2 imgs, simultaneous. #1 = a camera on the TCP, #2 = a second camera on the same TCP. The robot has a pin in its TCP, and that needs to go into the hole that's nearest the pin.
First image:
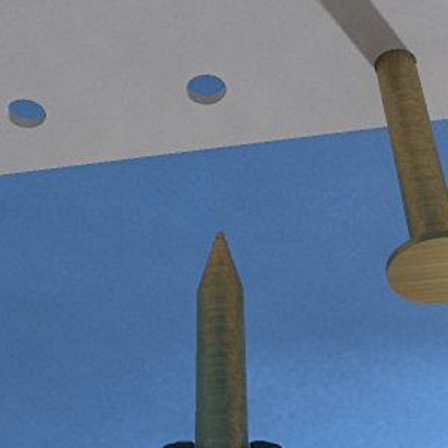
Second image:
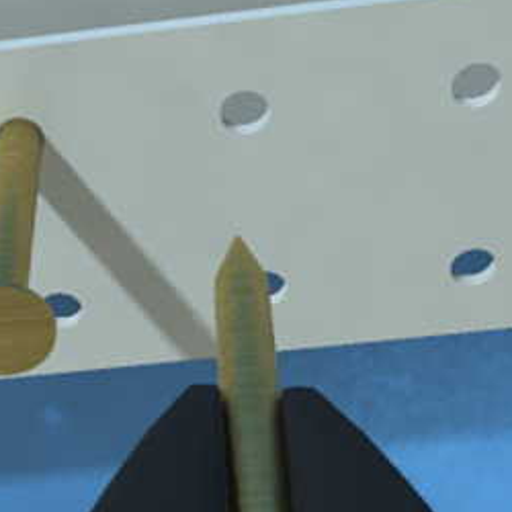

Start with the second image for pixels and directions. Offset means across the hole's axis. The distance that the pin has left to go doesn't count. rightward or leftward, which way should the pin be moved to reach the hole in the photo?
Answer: rightward
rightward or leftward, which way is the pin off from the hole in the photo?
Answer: leftward
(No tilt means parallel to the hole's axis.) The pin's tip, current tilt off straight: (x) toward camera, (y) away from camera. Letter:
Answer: y
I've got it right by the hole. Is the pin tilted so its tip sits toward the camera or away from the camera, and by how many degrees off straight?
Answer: Tip away from the camera, 4°
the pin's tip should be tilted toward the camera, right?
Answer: yes
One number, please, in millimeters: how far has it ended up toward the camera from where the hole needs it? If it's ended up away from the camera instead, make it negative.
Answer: +0.9 mm
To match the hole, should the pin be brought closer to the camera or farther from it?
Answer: Farther
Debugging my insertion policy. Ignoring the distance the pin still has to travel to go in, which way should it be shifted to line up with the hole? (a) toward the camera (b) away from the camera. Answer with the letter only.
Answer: b
